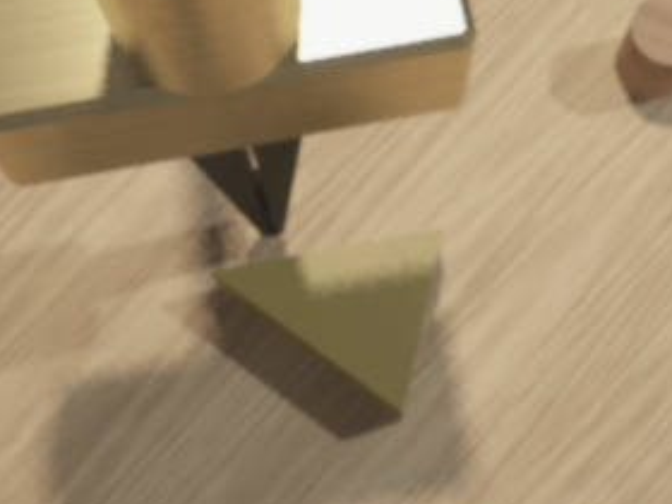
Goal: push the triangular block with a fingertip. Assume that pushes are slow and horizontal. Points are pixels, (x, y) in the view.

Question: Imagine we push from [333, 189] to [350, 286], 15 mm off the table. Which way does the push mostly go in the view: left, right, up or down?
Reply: down

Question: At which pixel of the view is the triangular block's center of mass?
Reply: [352, 310]

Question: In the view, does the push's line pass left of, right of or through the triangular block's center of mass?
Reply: Through it

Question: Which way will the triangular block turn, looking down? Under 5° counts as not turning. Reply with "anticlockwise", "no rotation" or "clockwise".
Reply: no rotation
